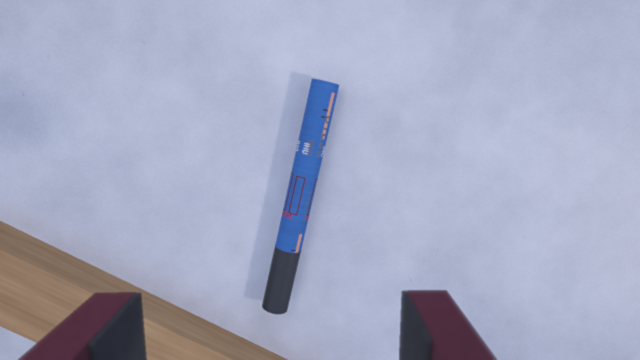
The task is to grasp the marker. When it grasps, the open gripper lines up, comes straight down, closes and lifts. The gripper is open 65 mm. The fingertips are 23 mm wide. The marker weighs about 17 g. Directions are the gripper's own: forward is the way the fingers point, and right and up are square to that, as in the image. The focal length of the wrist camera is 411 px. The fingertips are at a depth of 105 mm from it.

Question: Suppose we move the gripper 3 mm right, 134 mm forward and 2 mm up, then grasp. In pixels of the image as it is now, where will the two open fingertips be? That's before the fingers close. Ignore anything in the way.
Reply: [243, 203] and [356, 203]

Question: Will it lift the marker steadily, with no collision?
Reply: No

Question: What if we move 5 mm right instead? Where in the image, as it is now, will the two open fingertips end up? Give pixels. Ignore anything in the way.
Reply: [166, 333] and [420, 331]

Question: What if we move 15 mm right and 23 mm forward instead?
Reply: [224, 294] and [433, 292]

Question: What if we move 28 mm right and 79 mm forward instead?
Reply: [279, 236] and [425, 235]

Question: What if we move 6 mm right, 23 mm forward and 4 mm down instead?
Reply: [195, 304] and [402, 302]

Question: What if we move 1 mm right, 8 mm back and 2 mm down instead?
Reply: [136, 358] and [410, 356]

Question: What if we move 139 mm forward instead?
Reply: [239, 204] and [350, 203]

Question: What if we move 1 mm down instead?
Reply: [145, 338] and [399, 335]

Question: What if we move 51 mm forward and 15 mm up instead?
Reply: [197, 222] and [372, 221]
